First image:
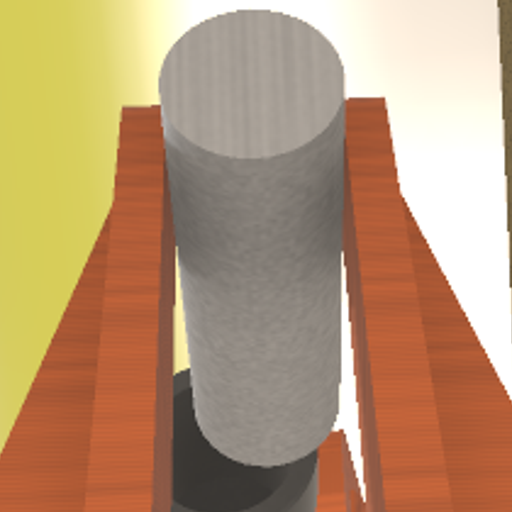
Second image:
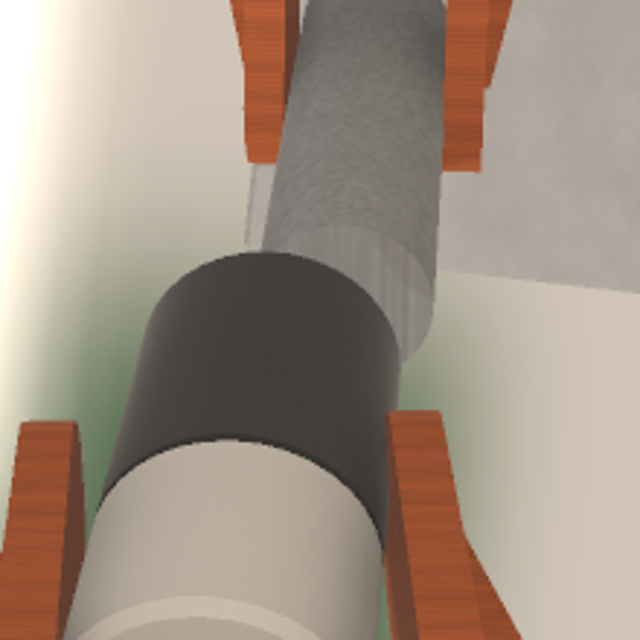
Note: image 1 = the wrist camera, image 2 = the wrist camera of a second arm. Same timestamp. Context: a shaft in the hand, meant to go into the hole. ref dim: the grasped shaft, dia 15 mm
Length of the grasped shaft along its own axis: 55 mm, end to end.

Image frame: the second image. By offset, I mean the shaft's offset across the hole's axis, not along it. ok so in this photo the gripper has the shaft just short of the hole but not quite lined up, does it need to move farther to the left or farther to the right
farther to the left
